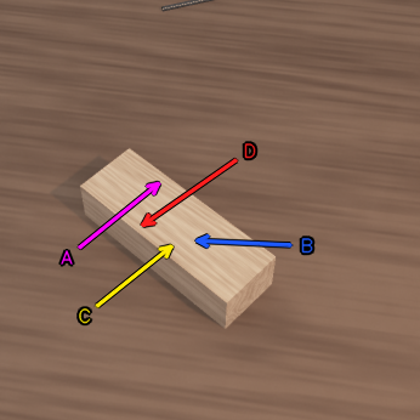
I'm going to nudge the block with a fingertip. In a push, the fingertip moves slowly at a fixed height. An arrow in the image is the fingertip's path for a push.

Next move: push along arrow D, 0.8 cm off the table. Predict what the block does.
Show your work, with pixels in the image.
The push goes from [235, 160] to [143, 224].
In the image, it goes mostly left.
The center of mass is at [175, 234]. Projected to the push's height, it's at [175, 239].
The push's line passes above the center of mass.
Pushing left, above the center of mass, turns it counterclockwise.
Answer: It slides, and turns counterclockwise by about 30° (seen from above).
